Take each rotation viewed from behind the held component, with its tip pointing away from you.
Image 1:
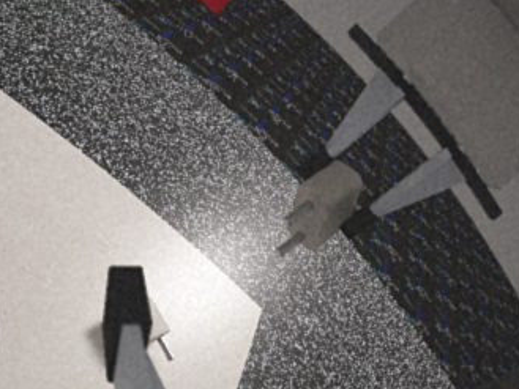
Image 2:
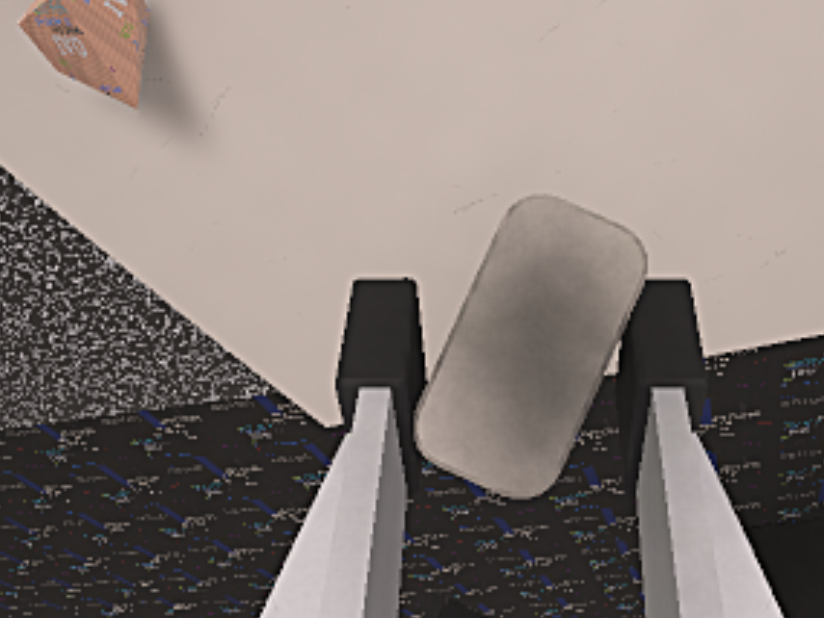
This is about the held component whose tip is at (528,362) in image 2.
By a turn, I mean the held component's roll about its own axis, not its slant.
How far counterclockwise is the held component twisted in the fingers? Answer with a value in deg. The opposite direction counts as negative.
-24.1
